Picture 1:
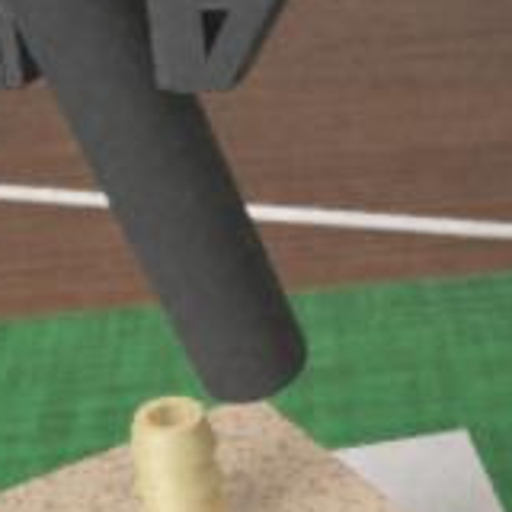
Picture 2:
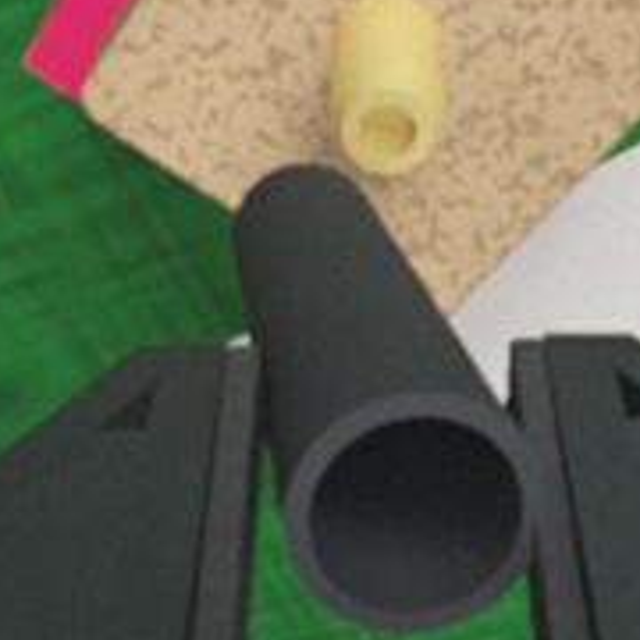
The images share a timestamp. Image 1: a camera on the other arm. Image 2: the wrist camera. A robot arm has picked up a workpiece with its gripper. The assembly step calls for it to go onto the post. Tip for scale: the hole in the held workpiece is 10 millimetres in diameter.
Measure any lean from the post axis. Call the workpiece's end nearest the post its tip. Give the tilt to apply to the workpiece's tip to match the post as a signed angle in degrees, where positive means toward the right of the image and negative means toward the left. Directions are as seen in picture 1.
-15°

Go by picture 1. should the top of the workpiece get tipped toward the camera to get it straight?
no

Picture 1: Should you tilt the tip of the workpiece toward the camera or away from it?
toward

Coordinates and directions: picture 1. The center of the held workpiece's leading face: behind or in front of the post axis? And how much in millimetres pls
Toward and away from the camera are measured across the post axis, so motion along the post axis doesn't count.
4 mm behind

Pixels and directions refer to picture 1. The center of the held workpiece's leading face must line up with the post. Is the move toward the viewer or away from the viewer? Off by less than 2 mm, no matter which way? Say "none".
Toward

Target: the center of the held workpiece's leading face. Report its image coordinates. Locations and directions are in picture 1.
[255, 364]

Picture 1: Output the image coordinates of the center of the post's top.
[168, 415]

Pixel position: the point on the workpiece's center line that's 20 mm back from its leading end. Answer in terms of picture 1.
[189, 227]

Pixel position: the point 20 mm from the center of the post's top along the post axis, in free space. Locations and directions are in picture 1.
[142, 246]

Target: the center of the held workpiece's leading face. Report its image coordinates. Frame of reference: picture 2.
[304, 235]

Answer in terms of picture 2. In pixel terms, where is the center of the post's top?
[387, 131]

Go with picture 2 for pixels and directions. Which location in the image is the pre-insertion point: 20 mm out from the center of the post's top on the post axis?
[391, 263]

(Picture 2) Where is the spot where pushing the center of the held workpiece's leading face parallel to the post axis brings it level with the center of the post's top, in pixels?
[305, 222]

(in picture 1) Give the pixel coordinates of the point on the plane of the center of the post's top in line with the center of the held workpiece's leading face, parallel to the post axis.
[257, 382]

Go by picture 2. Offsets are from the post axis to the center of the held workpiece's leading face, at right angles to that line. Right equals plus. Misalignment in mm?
-7 mm

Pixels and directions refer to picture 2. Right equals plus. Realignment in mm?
7 mm

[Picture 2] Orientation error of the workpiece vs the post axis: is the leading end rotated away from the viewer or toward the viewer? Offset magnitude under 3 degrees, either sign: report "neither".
Away

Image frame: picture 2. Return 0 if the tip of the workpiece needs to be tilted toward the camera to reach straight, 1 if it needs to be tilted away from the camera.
0
